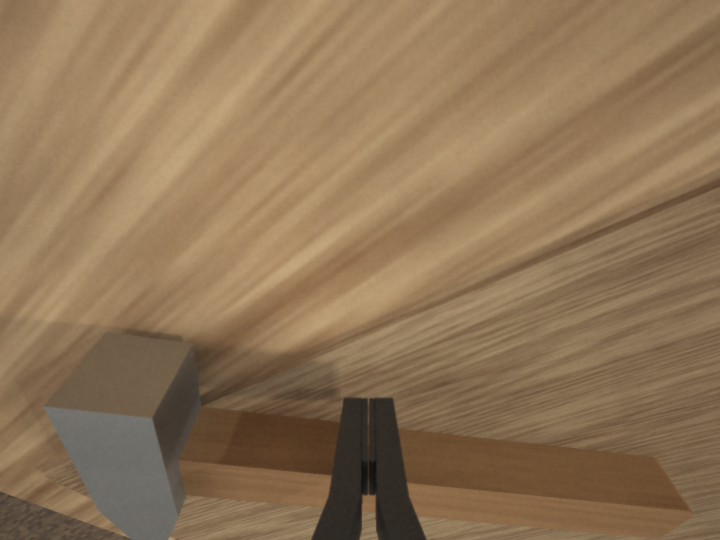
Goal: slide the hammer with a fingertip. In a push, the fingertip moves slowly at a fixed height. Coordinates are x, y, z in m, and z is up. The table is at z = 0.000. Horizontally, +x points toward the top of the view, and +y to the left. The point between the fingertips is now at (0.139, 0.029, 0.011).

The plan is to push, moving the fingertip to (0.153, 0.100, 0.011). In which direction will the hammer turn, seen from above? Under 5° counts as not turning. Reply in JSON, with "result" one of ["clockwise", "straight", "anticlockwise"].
{"result": "anticlockwise"}
